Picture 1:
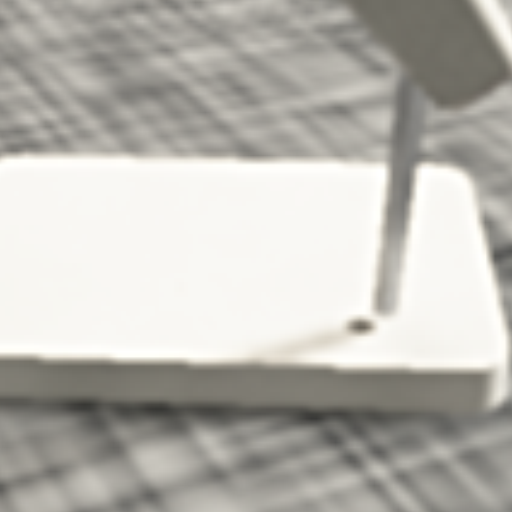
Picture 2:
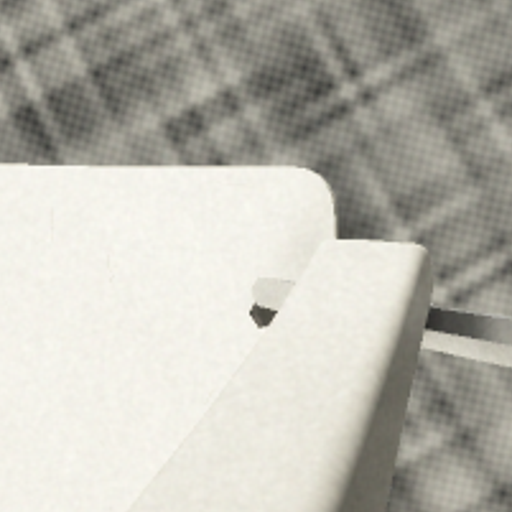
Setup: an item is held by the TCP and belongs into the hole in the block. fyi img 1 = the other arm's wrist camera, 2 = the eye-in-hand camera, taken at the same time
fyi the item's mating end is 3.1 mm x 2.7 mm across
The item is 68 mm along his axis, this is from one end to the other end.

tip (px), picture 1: (384, 308)
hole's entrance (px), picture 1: (360, 325)
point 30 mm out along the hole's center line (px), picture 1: (376, 49)
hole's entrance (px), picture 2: (267, 313)
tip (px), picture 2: (265, 291)
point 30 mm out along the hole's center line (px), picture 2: (219, 346)
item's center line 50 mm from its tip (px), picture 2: (473, 334)
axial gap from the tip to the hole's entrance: 2.3 mm
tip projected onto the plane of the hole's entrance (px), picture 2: (268, 290)
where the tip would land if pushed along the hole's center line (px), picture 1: (383, 327)
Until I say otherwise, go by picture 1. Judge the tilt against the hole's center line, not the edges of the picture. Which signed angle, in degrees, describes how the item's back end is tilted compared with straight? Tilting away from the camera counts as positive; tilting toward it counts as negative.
-21.0°
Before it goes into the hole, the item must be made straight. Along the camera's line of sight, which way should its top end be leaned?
Away from the camera
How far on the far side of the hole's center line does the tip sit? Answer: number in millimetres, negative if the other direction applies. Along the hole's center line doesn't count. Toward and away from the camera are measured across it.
-0.1
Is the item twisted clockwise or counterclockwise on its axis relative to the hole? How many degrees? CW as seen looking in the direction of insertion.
clockwise, 6.1 degrees
